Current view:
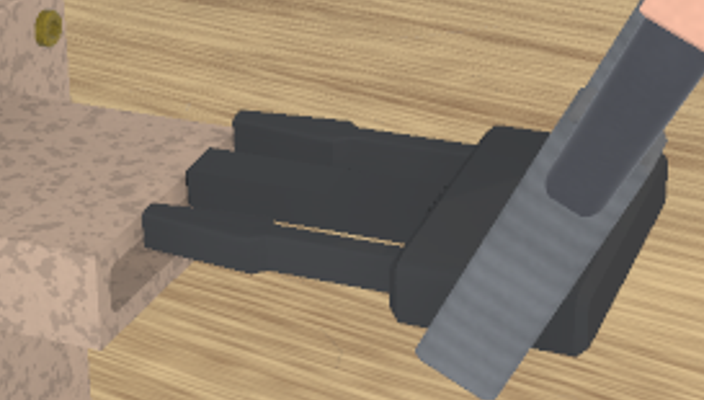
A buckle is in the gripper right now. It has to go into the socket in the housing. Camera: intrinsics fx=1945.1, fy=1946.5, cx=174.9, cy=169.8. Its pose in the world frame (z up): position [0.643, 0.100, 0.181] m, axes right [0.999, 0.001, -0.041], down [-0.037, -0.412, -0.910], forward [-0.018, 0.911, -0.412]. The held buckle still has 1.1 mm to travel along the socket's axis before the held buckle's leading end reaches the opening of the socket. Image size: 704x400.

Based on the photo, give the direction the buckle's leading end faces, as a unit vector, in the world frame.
[-0.90, 0.44, 0.00]

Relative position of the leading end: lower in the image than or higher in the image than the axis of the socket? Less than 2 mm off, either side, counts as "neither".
higher

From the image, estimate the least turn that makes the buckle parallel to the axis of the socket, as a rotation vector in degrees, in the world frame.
[0, 0, 0]

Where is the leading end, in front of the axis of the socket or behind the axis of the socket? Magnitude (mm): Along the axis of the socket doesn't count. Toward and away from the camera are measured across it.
0.6 mm behind

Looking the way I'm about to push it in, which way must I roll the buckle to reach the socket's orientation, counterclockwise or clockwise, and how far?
Clockwise, 4.2°.

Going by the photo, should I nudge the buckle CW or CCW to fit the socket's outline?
Nudge it 4.2° CW.
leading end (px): (195, 175)
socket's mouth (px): (174, 233)
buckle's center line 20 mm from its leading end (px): (367, 204)
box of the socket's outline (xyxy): [108, 158, 231, 316]
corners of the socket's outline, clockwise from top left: (108, 268), (230, 158), (231, 202), (111, 316)
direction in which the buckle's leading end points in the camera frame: [-0.90, -0.15, 0.42]
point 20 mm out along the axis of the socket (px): (344, 264)
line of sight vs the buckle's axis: 65.8°
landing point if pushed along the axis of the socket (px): (186, 174)
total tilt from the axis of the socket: 0.0°
